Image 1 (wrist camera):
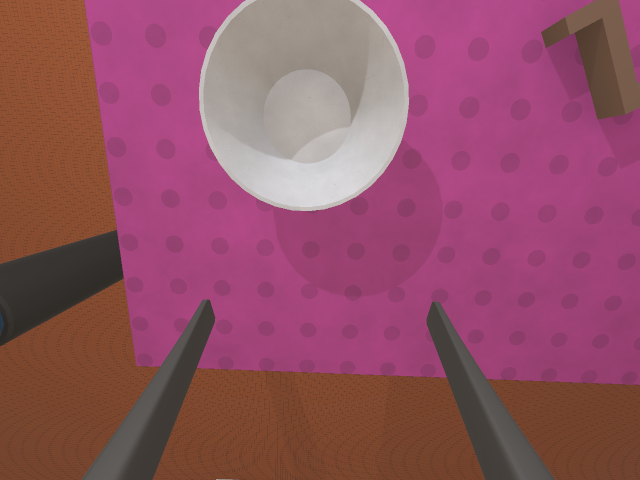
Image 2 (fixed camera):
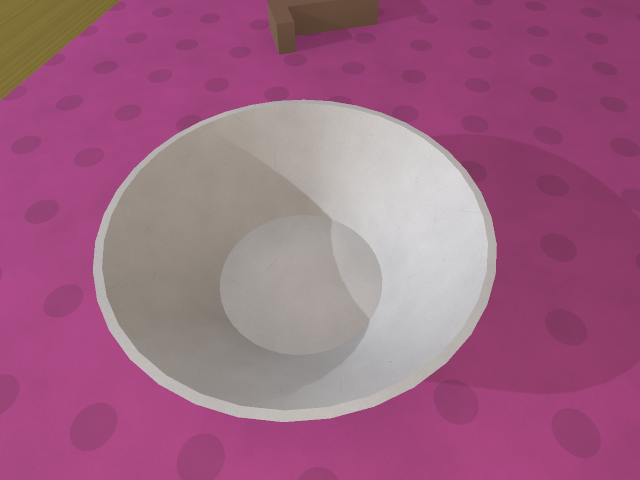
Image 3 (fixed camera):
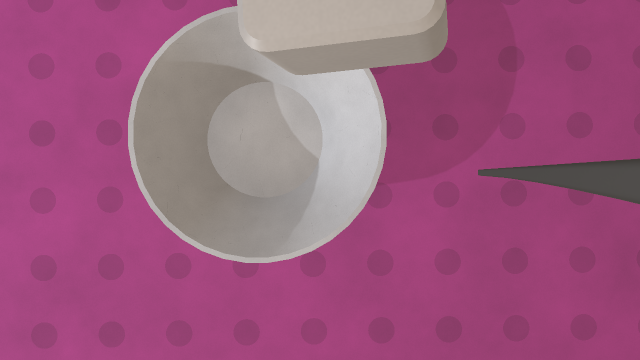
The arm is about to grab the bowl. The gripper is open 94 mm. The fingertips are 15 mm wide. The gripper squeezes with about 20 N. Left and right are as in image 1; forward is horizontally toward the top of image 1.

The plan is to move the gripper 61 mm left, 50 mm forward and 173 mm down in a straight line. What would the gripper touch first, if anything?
The bowl
